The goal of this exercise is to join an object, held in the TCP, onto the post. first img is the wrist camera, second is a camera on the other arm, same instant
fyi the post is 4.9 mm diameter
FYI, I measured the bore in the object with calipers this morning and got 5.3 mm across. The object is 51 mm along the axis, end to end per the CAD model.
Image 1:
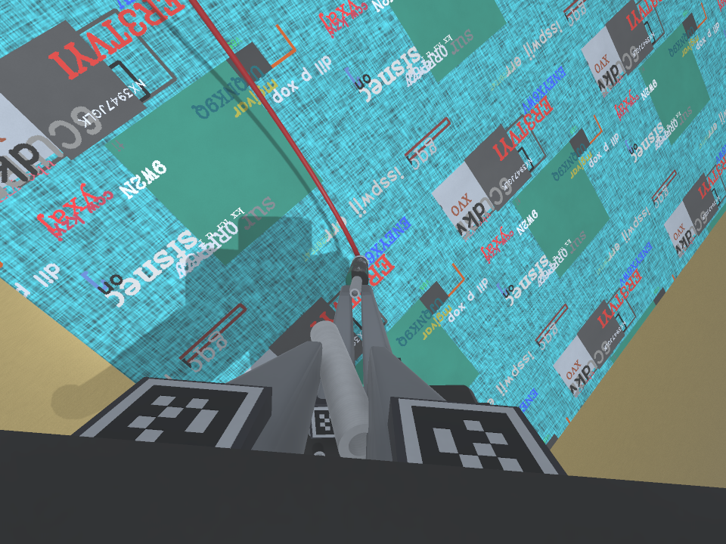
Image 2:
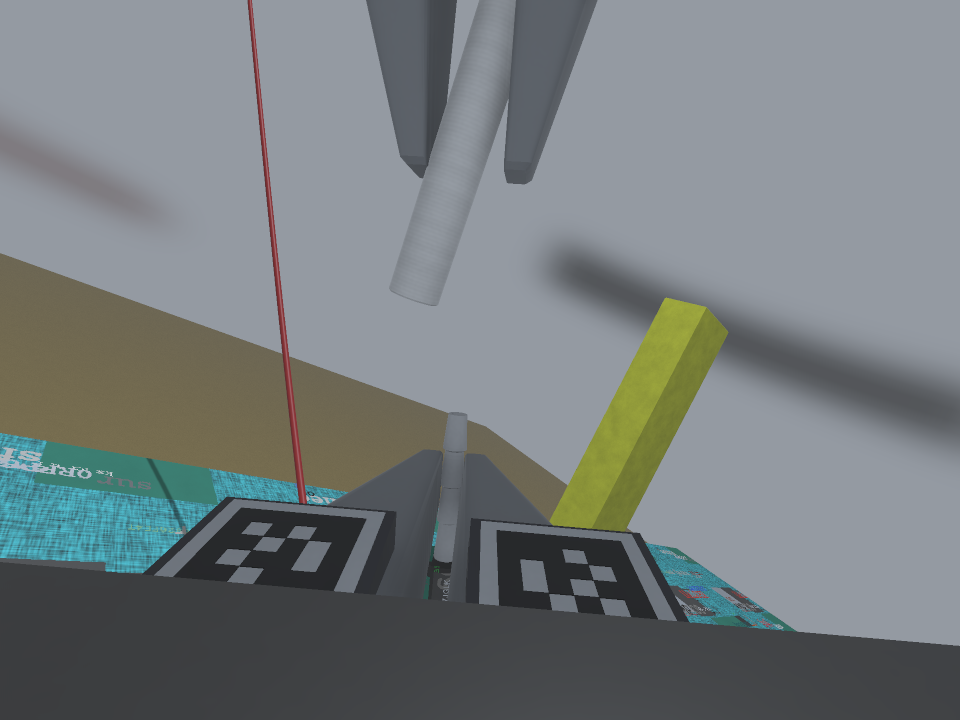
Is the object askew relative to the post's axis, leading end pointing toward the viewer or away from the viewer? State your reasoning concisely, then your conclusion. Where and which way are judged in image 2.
If it were straight, the object would be seen about 93° from end-on
It's seen about 83° from end-on
Its rear end leans 93 - 83 = 10° toward the viewer, so its leading end points away from the viewer
Answer: Away
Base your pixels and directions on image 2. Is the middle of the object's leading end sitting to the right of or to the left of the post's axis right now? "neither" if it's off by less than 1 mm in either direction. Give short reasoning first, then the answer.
Leading end at [413, 297], post at [457, 413]
Gap along the axis ≈ 21.9 mm
Pushed straight on, it lands at [403, 418]
Its miss has a component of 53.5 px to the left
Scale that way ≈ 5.24 px/mm
Offset = 53.5 / 5.24 = 10.2 mm
Answer: Left
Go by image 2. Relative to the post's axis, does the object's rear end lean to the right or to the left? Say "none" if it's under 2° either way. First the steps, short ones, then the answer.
Leading end at [413, 297]
30 mm back along its center line: [469, 126]
If it were straight, that would be at [427, 125]
The difference has a component of 42.8 px to the right
At about 5.92 px/mm, that's 42.8 / 5.92 = 7.2 mm
Its rear end leans asin(7.2 / 30) = 14° that way, so its leading end points to the left
Answer: Right
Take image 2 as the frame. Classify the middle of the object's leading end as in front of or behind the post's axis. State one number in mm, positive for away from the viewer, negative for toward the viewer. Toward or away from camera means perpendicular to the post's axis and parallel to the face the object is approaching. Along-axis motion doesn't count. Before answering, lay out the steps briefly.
Leading end at [413, 297], post at [457, 413]
Gap along the axis ≈ 21.9 mm
Pushed straight on, it lands at [403, 418]
Its miss has a component of 8.2 px toward the viewer
Scale that way ≈ 1.04 px/mm
Offset = 8.2 / 1.04 = 7.9 mm
Answer: -7.9
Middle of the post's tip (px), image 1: [354, 293]
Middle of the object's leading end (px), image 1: [324, 333]
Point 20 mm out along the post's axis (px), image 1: [352, 305]
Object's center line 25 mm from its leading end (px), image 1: [337, 373]
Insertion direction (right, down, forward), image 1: [0.01, -0.13, 0.99]
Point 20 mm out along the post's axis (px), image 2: [466, 314]
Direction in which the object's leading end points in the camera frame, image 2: [-0.34, 0.92, 0.20]
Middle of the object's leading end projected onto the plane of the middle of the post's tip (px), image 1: [331, 315]
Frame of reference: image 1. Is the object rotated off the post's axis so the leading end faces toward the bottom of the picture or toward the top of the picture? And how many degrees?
7° up
